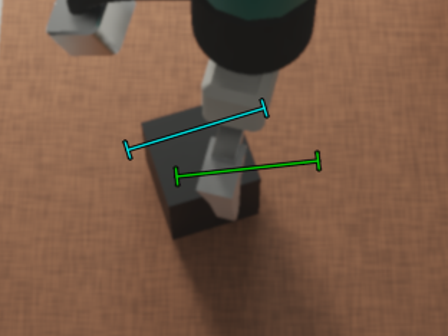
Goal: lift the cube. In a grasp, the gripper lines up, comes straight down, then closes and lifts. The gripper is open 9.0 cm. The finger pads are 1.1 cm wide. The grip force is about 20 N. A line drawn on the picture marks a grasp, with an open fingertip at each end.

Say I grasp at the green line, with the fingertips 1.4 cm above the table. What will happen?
A finger hits the cube on the way in.
